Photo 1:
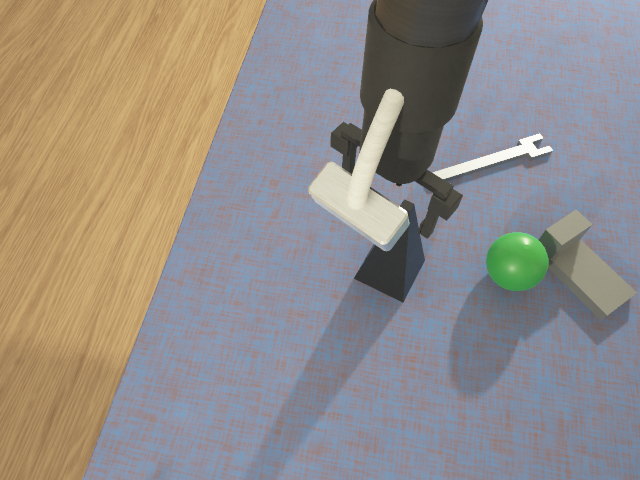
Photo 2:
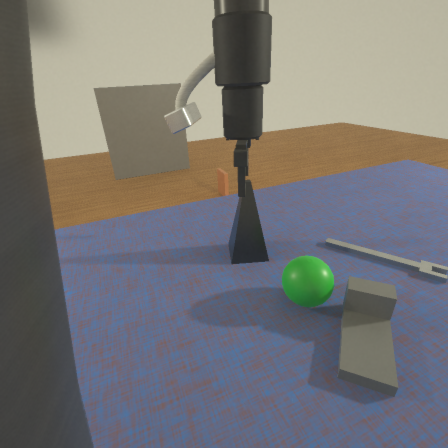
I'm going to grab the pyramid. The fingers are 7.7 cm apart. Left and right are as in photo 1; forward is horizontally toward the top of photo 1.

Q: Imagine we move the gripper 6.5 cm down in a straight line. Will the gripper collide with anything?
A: Yes
